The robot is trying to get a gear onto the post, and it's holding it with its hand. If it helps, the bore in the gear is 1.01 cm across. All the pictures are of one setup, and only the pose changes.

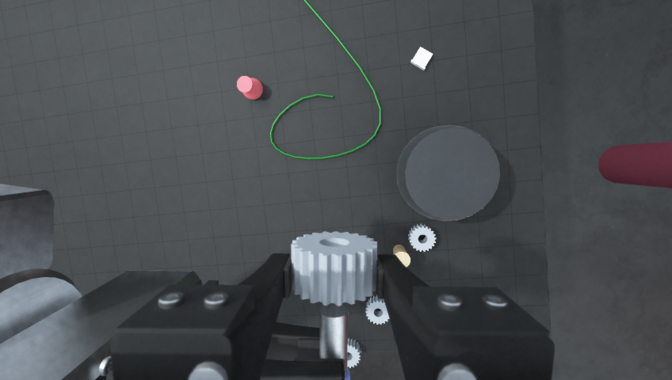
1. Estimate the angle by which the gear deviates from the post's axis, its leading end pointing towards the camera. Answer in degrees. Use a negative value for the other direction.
0

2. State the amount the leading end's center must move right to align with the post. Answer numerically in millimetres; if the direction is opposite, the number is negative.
0

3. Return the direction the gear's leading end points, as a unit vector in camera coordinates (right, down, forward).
[-0.01, 0.99, 0.13]

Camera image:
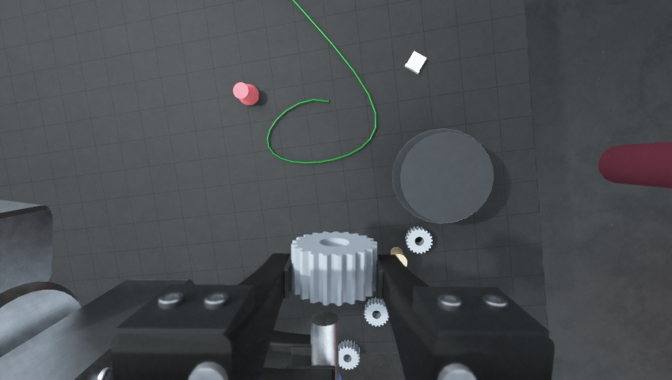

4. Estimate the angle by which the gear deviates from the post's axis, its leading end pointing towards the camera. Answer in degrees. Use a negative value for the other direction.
0

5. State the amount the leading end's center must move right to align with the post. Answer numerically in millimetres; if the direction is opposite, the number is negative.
-3

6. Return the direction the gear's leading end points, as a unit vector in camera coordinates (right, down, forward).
[-0.01, 0.99, 0.13]

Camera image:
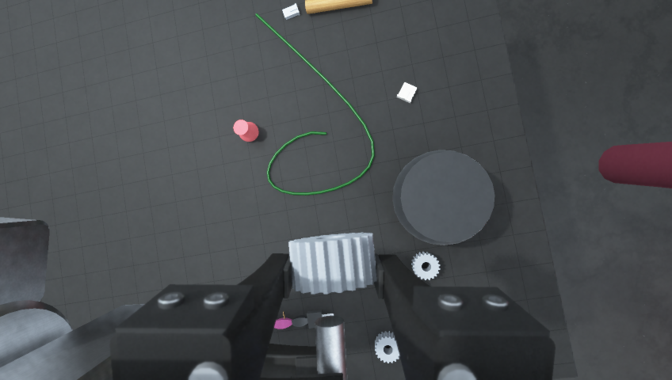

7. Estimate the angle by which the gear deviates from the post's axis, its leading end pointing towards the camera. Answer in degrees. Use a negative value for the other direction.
+3

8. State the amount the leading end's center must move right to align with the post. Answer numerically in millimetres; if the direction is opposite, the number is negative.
-3

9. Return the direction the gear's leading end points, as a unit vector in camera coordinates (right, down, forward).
[0.10, 0.99, -0.06]
